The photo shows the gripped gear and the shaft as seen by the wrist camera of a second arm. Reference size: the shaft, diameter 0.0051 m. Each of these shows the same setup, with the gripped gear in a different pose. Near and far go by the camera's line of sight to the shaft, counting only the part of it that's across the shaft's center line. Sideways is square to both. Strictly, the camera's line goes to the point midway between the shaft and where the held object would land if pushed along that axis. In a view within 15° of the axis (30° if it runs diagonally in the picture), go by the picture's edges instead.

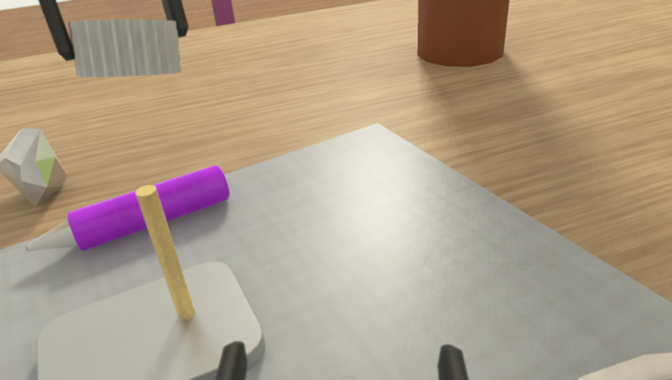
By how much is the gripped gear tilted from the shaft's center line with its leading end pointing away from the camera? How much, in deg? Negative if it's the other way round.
-15

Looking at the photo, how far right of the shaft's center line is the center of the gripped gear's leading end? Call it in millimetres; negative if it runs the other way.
+5
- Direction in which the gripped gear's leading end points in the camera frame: [0.03, 0.96, 0.27]
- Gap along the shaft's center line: 27 mm

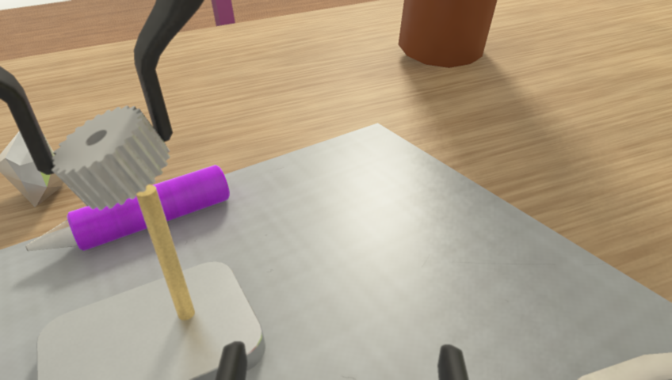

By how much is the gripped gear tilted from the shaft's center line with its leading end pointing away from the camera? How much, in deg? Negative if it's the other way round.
+2

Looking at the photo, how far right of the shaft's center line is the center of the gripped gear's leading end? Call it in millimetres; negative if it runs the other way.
-3
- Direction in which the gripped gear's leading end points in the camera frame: [0.32, 0.68, 0.65]
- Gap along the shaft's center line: 6 mm

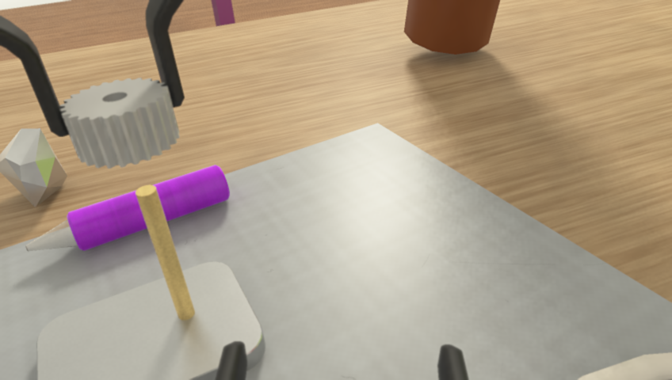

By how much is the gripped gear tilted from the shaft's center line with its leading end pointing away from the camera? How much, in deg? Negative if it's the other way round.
0

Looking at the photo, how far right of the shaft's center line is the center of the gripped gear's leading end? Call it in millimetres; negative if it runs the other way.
0
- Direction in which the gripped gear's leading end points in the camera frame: [0.07, 0.83, 0.55]
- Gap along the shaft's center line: 14 mm

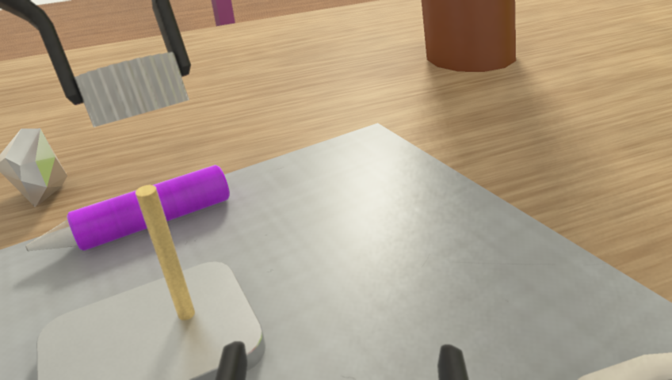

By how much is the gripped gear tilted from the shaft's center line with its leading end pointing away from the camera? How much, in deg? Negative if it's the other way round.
-21

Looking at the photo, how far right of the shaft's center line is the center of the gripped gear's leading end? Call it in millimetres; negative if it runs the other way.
+5
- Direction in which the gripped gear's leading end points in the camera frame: [0.26, 0.93, 0.25]
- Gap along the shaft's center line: 18 mm

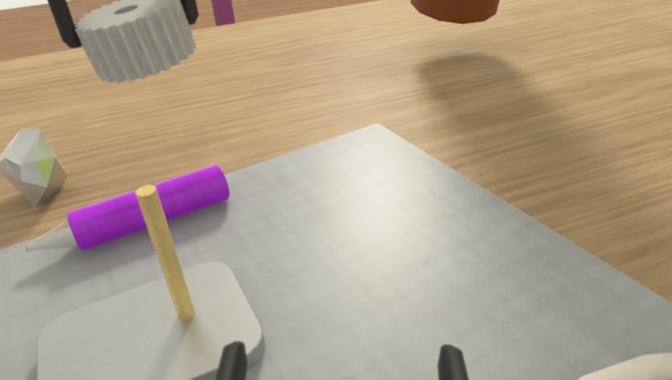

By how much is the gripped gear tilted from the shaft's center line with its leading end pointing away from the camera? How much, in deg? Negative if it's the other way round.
+1

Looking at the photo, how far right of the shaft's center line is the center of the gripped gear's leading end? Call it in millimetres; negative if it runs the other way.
+9
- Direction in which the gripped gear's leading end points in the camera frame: [0.19, 0.78, 0.60]
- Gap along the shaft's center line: 31 mm

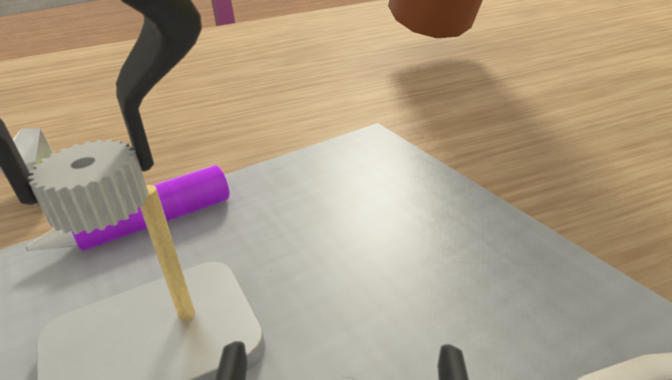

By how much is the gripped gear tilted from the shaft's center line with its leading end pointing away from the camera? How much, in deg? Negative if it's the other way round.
0

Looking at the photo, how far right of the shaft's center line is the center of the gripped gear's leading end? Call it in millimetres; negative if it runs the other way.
-11
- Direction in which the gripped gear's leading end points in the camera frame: [0.07, 0.83, 0.55]
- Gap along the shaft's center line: 0 mm

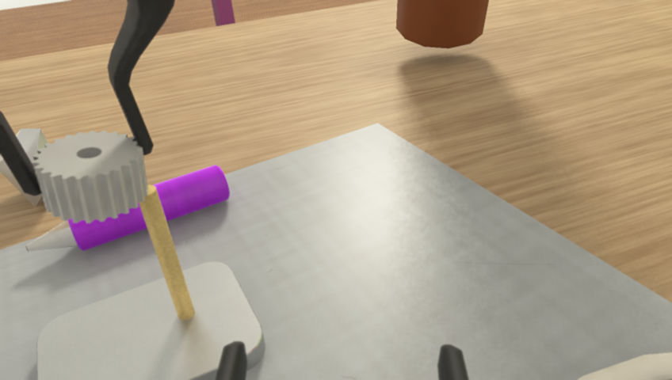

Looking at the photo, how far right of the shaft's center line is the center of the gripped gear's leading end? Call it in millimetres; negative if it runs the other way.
-11
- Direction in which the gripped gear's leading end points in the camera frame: [-0.08, 0.84, 0.54]
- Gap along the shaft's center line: 2 mm

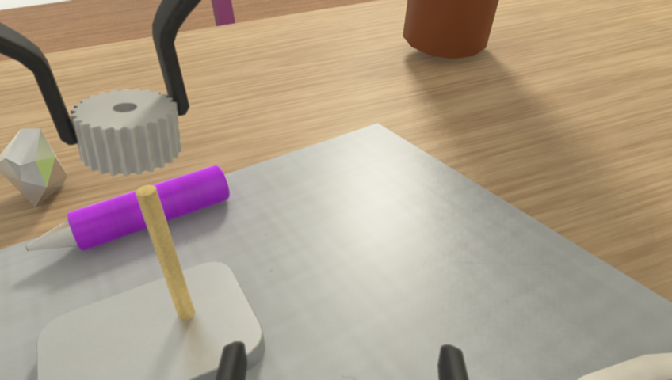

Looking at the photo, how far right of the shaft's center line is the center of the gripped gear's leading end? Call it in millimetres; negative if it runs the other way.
0
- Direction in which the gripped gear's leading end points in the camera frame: [-0.07, 0.83, 0.55]
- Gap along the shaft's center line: 10 mm
